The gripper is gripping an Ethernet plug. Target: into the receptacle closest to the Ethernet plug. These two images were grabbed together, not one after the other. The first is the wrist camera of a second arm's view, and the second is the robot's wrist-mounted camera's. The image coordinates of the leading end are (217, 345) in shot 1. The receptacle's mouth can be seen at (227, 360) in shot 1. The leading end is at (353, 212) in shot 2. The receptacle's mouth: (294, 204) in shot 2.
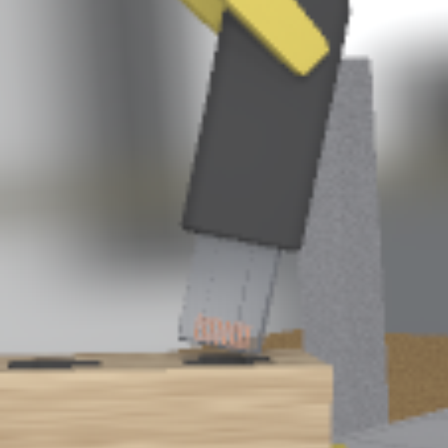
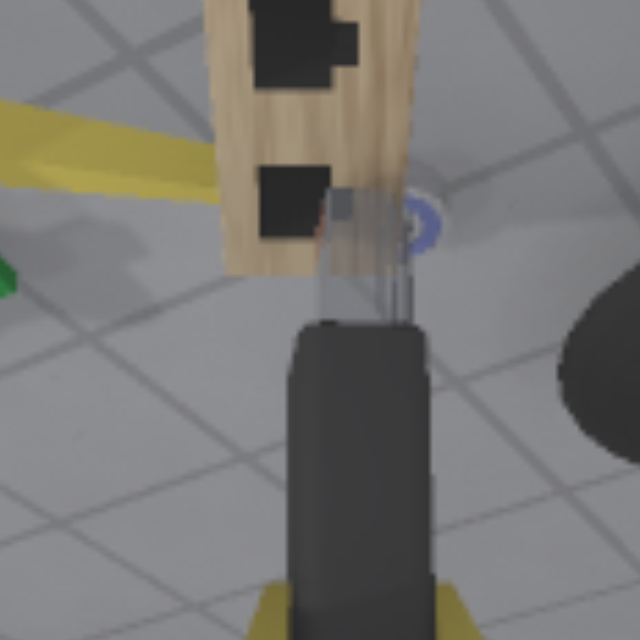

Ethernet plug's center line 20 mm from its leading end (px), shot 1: (246, 206)
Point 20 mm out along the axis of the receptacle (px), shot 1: (227, 212)
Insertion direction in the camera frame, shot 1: [0.01, 0.99, 0.11]
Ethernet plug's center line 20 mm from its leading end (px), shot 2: (356, 398)
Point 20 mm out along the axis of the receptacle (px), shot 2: (294, 371)
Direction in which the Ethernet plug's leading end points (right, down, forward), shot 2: [-0.02, -0.96, 0.27]
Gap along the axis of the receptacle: 1 mm
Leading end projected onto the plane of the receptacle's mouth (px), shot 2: (353, 202)
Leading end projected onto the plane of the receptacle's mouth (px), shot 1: (217, 355)
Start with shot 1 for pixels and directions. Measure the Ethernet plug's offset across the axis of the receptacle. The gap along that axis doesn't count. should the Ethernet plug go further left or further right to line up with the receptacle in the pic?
further right
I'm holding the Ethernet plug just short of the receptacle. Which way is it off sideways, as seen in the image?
Left.
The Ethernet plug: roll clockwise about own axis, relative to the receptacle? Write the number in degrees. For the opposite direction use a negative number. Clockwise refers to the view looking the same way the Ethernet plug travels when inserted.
5
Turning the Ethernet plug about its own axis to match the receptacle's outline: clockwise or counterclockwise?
Counterclockwise
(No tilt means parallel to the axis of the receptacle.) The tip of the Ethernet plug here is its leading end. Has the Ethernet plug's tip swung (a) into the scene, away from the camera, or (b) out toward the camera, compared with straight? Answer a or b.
b
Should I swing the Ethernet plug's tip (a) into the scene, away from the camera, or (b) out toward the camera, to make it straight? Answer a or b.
a
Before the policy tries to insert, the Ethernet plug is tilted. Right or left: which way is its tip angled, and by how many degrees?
Left, 12 degrees
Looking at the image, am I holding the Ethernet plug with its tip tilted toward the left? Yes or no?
Yes
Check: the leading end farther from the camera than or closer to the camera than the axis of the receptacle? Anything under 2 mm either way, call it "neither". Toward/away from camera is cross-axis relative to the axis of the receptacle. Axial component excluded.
Farther
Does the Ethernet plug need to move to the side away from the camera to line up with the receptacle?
No
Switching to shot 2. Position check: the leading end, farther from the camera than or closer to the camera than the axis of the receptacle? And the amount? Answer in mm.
0 mm
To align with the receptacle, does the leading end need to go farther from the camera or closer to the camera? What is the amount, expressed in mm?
0 mm
